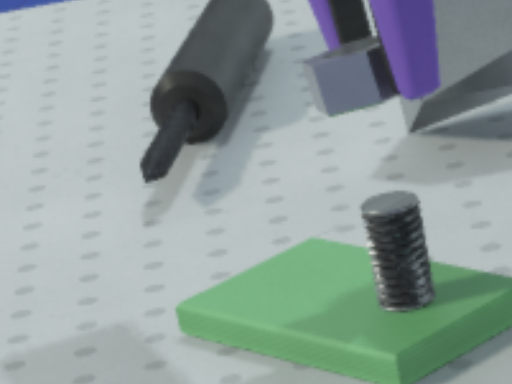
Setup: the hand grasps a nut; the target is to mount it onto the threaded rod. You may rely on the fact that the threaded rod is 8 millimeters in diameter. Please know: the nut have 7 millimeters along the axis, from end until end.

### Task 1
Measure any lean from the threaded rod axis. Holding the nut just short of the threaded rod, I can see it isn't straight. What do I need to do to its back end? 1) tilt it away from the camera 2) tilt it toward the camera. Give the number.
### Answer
2
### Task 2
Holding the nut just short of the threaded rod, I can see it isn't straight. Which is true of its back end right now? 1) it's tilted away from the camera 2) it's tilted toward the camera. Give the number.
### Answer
1
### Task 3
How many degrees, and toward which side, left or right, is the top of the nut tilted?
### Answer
8 degrees, left
